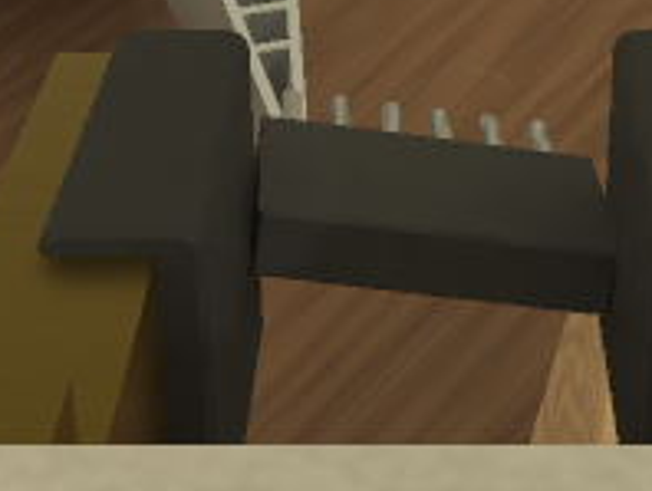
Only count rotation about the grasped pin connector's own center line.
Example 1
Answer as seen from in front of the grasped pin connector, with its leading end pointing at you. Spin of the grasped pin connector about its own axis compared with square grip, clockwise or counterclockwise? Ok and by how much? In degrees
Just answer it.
10 deg counterclockwise
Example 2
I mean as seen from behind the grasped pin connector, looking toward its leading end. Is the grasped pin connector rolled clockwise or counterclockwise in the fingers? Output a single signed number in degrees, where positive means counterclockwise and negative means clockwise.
-10
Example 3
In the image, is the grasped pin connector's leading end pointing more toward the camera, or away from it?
Away
